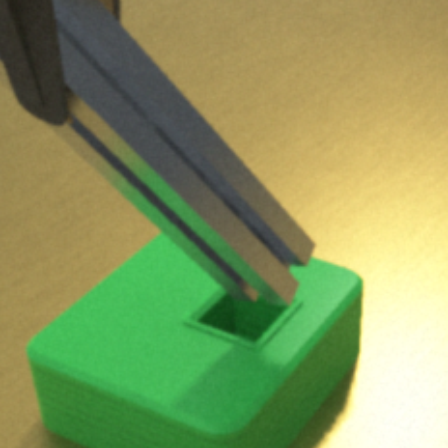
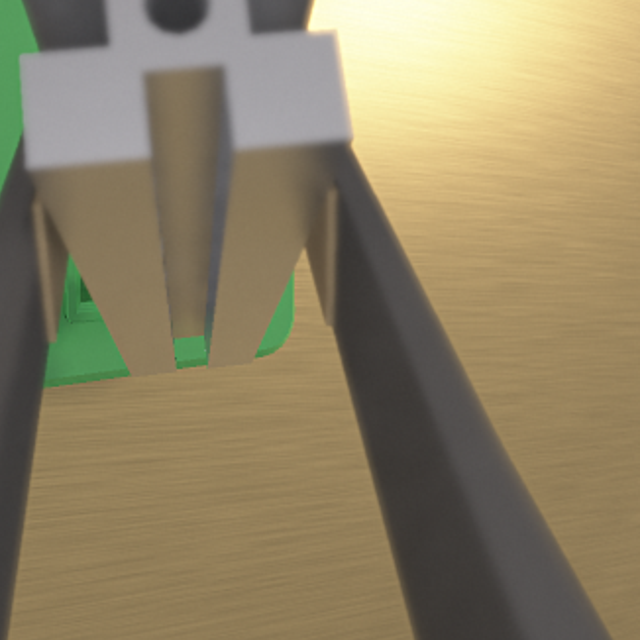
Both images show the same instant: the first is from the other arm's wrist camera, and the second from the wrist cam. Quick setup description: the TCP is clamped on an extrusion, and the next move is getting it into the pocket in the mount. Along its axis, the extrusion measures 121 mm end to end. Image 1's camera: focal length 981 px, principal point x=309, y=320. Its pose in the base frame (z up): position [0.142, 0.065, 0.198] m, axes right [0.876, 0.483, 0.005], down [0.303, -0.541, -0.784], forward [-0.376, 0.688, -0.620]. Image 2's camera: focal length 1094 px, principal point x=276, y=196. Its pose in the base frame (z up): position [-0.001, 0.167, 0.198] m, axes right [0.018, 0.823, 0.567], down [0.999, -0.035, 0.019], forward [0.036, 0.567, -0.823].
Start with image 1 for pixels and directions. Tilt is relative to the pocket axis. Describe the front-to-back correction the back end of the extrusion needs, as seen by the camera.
Leaning away from the camera
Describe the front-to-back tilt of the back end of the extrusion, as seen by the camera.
Leaning toward the camera
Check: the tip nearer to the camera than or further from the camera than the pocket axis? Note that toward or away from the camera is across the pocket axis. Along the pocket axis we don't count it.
nearer
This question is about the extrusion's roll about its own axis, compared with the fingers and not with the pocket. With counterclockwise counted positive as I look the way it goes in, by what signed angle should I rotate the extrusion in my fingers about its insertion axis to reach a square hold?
-3°
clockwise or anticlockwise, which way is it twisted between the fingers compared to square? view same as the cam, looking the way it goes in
anticlockwise
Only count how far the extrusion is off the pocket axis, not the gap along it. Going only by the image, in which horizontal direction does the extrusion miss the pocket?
Rightward
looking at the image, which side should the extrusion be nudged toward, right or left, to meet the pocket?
left
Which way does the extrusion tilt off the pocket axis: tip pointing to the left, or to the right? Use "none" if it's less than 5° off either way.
right
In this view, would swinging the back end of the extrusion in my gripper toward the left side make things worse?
Yes
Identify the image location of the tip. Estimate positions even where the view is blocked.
x=275, y=272
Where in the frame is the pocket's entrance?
x=243, y=309
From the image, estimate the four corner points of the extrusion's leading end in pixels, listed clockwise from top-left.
x=261, y=240, x=316, y=244, x=290, y=306, x=235, y=299
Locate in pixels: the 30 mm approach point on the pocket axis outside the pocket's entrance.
x=239, y=224
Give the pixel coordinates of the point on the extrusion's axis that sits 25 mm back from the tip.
x=227, y=223
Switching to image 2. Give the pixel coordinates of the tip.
x=186, y=311
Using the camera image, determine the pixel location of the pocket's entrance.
x=135, y=242
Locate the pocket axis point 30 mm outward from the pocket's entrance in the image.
x=221, y=252
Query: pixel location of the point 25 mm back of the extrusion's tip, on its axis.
x=185, y=284
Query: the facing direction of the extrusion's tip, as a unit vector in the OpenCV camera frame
[-0.07, 0.26, 0.96]
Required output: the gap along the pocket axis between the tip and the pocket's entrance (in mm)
16.7
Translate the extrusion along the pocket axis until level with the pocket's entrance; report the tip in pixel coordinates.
x=140, y=301
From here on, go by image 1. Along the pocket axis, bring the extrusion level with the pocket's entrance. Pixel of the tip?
x=276, y=318
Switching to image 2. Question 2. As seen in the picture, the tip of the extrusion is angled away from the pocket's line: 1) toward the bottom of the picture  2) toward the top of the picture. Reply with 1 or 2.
1
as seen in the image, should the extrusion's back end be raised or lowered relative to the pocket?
it should be lowered.
